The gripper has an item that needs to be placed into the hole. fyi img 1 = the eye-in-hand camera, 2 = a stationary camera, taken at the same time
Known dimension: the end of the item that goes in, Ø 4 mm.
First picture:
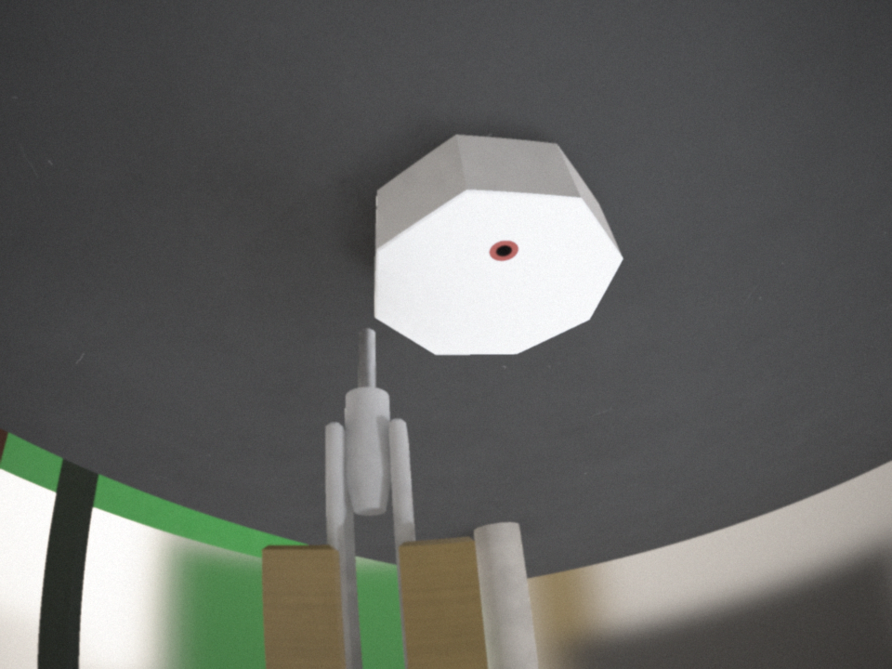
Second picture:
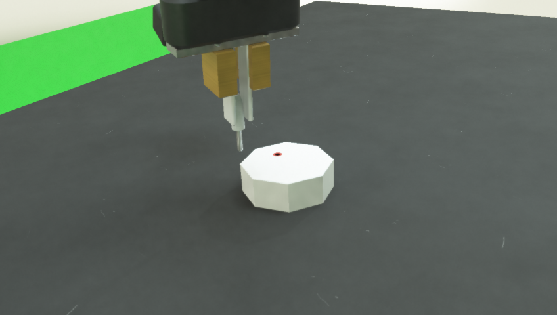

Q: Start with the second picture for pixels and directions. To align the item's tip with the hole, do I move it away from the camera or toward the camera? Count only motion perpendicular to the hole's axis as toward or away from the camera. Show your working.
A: The second picture: leading end at (240, 150), hole at (277, 154)
The first picture: leading end at (367, 331), hole at (503, 250)
Let g be the gap along the axis, d the offset away from the second picture's camera, and s the offset to the right in the second picture
s ≈ -28.2 mm
In the second picture it looks 4.5 mm out along the axis: 0.9 g + 0.43 d + 0.02 s = 4.5
In the first picture it looks 11.2 mm out along the axis: 0.73 g - 0.52 d + 0.45 s = 11.2
Solving: g = 16.5 mm, d = -22.8 mm
Final answer: away
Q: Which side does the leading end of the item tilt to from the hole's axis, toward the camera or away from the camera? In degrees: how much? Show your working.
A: Leading end at (240, 150)
30 mm back along its center line: (236, 112)
If it were straight, that would be at (236, 112)
The difference has a component of 0.0 px away from the camera
At about 0.5 px/mm, that's 0.0 / 0.5 = 0.0 mm
Its tail end leans asin(0.0 / 30) = 0° that way
Final answer: 0°
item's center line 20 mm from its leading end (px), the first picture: (367, 405)
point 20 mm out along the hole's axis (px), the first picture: (518, 313)
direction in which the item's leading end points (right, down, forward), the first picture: [-0.09, -0.82, 0.57]
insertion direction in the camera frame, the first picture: [-0.09, -0.82, 0.57]
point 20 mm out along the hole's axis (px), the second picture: (276, 131)
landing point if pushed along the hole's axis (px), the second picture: (242, 170)
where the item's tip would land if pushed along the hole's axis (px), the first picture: (367, 280)
